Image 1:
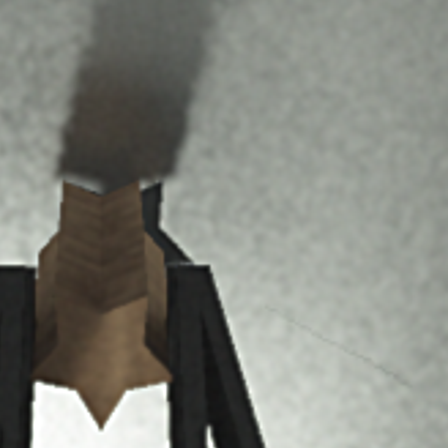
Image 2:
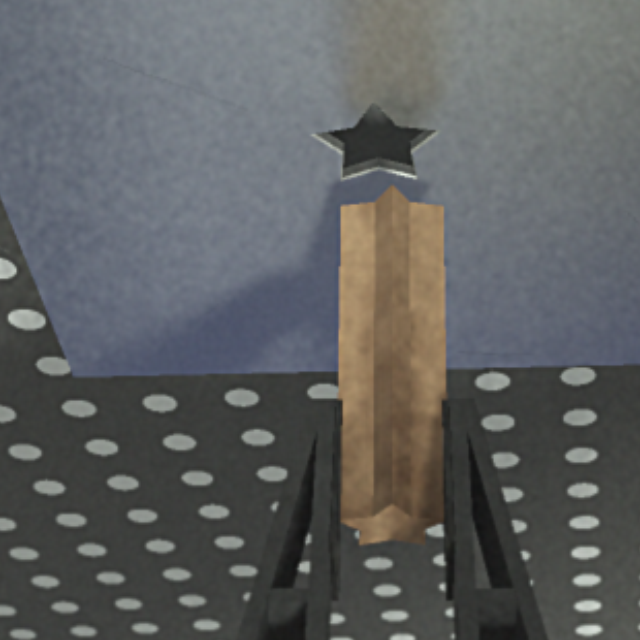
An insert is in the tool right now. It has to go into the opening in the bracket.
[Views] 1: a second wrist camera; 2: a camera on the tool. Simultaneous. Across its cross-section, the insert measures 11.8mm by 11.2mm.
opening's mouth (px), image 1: [119, 242]
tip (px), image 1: [101, 231]
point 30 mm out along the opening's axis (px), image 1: [120, 347]
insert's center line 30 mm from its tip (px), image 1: [101, 322]
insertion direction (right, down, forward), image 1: [0.00, -0.33, 0.94]
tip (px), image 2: [392, 215]
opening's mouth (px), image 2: [376, 146]
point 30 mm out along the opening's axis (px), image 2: [376, 366]
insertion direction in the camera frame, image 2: [0.00, -0.88, 0.48]
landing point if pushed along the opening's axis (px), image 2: [391, 164]
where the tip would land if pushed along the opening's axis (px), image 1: [101, 209]
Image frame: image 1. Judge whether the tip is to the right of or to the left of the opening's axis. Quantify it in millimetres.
left, 1.8 mm
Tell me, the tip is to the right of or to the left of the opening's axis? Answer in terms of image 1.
left
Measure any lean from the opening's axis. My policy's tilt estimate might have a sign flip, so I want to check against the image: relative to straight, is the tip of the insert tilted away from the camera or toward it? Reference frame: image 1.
The tip is tilted away from the camera.
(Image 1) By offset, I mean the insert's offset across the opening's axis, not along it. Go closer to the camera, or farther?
Farther.
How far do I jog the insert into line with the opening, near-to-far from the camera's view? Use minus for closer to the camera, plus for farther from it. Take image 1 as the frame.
+3.4 mm
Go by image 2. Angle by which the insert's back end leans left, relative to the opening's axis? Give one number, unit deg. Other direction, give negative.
0
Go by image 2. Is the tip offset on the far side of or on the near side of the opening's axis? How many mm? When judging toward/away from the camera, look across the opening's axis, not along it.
far side, 3.4 mm
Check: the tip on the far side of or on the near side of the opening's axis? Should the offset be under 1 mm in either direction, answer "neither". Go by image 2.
far side
